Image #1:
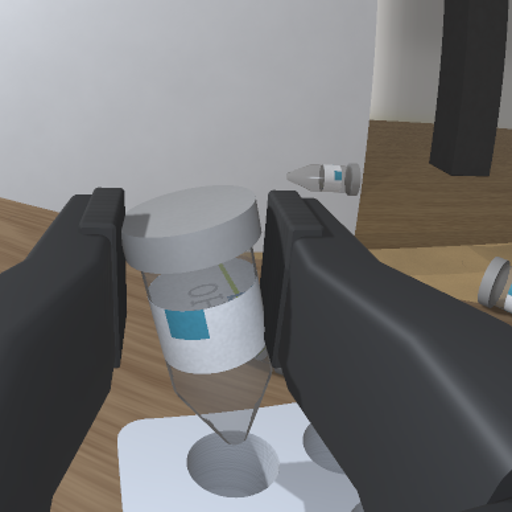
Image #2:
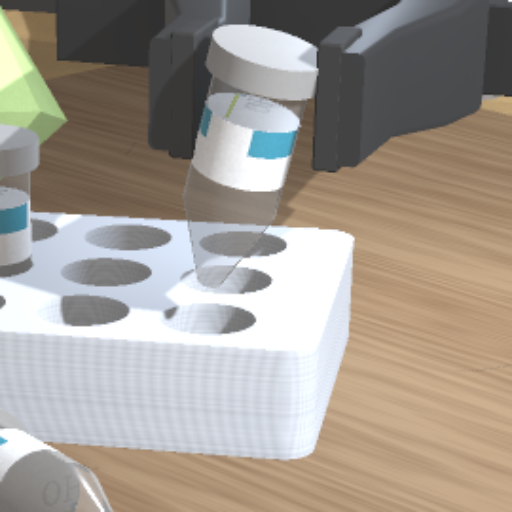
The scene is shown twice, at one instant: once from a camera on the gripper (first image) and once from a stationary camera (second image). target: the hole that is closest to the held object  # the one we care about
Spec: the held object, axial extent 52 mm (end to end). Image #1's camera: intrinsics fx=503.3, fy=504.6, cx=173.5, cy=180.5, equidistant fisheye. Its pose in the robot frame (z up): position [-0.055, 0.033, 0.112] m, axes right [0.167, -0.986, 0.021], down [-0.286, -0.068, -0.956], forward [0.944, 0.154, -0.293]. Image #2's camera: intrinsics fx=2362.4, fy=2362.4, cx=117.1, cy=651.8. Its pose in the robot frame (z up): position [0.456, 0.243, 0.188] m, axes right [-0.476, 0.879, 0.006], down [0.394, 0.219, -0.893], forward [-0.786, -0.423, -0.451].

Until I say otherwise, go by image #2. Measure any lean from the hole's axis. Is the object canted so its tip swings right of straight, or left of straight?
Left

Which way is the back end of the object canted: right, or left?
It's canted right.

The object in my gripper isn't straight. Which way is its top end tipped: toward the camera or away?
Toward the camera.

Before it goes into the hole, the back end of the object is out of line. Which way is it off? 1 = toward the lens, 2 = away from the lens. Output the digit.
1

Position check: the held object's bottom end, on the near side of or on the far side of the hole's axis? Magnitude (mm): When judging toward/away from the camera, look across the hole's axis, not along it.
0.3 mm to the near side

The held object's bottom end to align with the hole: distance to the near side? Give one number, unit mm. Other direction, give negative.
-0.3
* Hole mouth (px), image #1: [233, 462]
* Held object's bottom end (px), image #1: [235, 436]
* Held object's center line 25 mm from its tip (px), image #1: [215, 343]
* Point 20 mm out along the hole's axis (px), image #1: [242, 397]
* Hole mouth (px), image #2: [207, 318]
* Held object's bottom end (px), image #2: [209, 282]
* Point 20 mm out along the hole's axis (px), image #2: [209, 227]
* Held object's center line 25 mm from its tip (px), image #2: [237, 173]
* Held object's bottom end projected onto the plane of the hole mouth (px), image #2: [208, 319]
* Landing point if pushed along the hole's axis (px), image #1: [232, 461]
